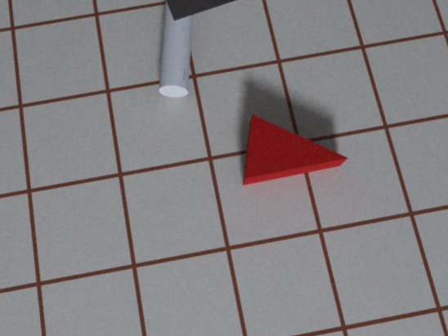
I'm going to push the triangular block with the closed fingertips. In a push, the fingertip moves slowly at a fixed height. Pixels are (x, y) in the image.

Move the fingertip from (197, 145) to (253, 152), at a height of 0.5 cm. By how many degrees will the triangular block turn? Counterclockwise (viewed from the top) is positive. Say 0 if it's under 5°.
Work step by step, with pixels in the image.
In the image, it goes mostly right.
The center of mass is at (279, 154).
The push's line passes through the center of mass.
Pushing right, through the center of mass, slides it with almost no turn.
Answer: 0
